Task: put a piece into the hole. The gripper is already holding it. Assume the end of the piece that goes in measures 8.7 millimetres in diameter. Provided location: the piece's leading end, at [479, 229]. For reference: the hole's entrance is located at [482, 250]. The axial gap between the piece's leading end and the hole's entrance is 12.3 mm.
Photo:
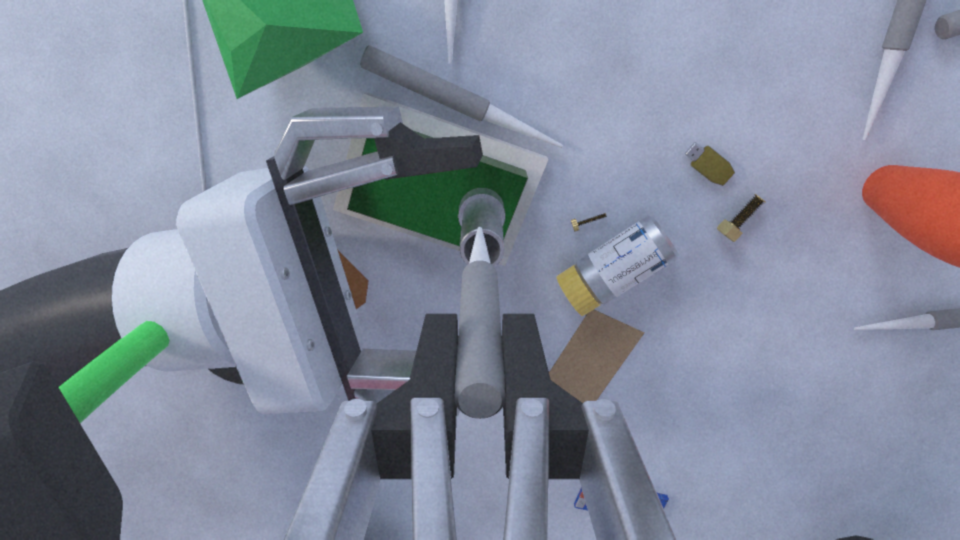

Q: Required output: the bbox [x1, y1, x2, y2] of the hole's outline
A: [463, 233, 500, 266]
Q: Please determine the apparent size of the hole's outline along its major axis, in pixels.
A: 37
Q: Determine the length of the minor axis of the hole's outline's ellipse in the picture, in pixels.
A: 34
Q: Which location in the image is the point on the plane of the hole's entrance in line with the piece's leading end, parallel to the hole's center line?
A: [479, 219]
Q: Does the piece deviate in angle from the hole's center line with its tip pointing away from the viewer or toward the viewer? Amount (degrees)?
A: 0 deg
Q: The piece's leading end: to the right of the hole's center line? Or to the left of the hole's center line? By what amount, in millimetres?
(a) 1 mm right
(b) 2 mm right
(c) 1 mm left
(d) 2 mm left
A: c
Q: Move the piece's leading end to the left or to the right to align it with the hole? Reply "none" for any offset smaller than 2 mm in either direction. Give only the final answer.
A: none
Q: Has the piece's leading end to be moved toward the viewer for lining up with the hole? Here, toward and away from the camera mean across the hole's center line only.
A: no
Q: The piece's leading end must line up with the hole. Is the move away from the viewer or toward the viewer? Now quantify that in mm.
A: 14 mm away
